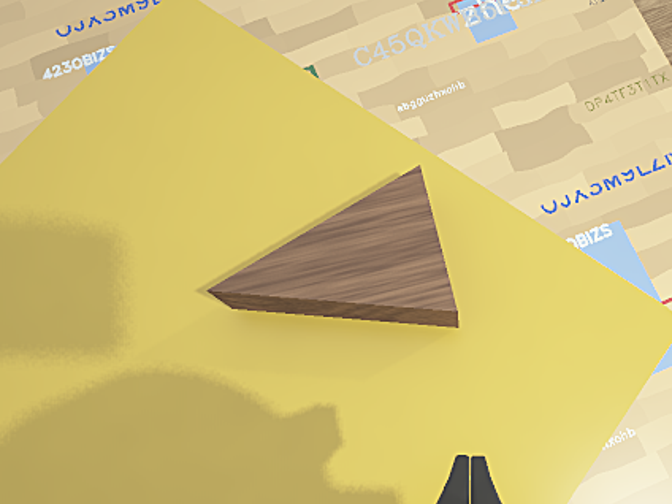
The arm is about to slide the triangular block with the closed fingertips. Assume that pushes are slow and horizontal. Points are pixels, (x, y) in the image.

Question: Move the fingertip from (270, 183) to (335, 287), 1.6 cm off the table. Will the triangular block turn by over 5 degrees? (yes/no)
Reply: yes

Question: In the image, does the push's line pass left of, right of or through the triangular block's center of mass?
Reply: Left of it

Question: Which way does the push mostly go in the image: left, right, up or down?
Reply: down
